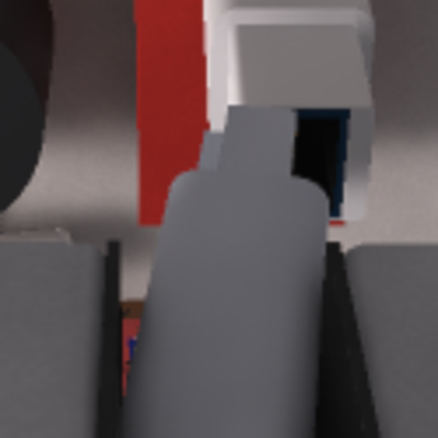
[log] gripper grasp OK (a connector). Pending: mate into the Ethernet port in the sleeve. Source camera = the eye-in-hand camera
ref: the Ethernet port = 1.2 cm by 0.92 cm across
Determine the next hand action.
Swing the connector's tail end 8° to the right, pivoting on its tip. Shift the connector 4.1 mm to the right and 4.2 mm away from the viewer. Then slide it straight in.
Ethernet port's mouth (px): [302, 165]
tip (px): [260, 154]
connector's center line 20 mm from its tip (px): [241, 287]
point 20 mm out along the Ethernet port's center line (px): [321, 295]
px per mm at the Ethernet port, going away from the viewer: 7.9
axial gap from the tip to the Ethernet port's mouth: 3.0 mm
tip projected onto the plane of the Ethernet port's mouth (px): [258, 136]
